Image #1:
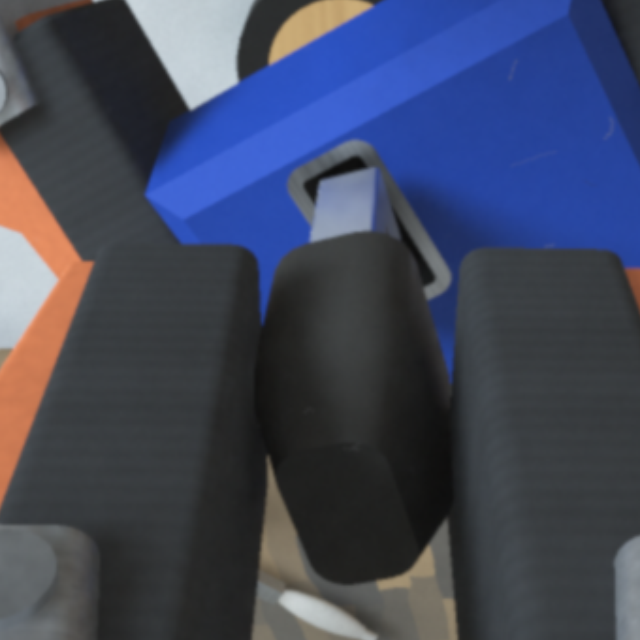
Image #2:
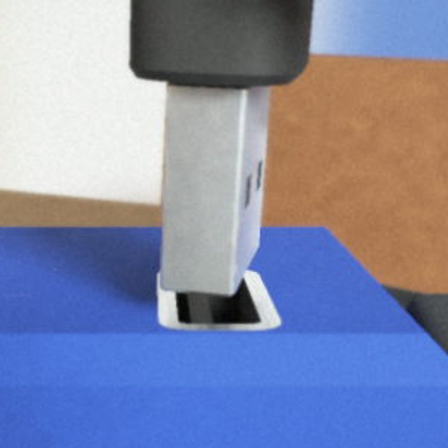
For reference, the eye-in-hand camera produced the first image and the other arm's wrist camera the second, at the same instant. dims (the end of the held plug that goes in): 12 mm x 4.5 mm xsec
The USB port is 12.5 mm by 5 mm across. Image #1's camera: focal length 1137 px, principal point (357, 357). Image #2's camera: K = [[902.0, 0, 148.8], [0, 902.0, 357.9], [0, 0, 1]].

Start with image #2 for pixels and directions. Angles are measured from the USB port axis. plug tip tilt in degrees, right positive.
-2
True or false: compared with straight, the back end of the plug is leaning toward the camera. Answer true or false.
true
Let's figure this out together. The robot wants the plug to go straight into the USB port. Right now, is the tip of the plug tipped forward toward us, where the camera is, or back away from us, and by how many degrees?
Back away from us, 3 degrees.
